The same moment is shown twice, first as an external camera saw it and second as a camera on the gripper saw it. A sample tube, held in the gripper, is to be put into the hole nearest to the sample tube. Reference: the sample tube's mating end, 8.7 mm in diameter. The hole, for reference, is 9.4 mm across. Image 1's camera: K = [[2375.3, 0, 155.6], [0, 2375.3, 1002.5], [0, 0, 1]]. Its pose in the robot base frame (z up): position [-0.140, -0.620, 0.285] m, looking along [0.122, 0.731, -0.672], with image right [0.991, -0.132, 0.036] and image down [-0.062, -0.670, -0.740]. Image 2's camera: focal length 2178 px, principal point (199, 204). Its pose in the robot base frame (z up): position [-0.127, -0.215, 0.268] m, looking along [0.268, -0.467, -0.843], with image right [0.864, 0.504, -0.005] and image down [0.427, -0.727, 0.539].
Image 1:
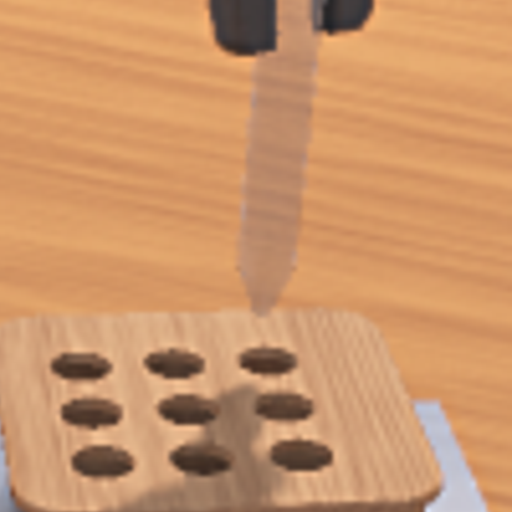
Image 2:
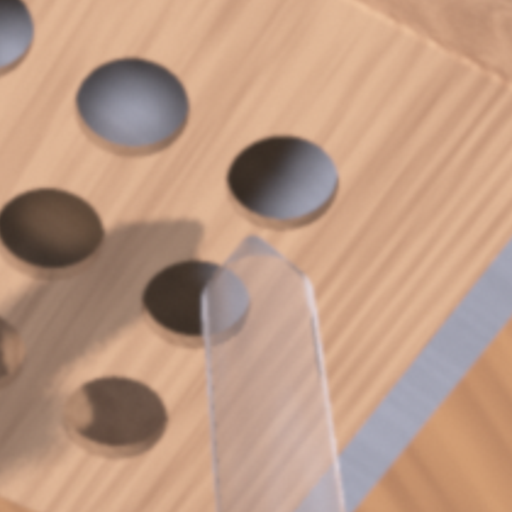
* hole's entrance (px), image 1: (267, 361)
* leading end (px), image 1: (261, 315)
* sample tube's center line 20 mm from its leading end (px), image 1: (274, 182)
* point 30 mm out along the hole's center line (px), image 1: (281, 168)
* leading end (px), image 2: (252, 246)
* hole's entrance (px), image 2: (282, 183)
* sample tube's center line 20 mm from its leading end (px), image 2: (268, 399)
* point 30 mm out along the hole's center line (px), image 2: (293, 407)
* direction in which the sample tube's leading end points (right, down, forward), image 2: [-0.04, -0.53, 0.84]
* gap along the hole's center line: 8.4 mm
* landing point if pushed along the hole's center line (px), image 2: (251, 190)
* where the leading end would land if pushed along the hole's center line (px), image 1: (257, 367)

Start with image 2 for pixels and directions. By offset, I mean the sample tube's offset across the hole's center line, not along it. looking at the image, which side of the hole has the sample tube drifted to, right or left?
left

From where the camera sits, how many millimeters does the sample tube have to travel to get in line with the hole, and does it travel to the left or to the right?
2.6 mm, to the right

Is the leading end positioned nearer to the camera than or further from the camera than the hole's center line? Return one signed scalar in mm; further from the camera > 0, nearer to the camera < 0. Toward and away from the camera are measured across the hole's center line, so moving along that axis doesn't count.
+0.5

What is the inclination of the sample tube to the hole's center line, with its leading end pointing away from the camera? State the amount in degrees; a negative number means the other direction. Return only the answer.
0

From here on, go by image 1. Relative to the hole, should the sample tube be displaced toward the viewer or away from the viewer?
Away from the viewer

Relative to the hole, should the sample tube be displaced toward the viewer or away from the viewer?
Away from the viewer
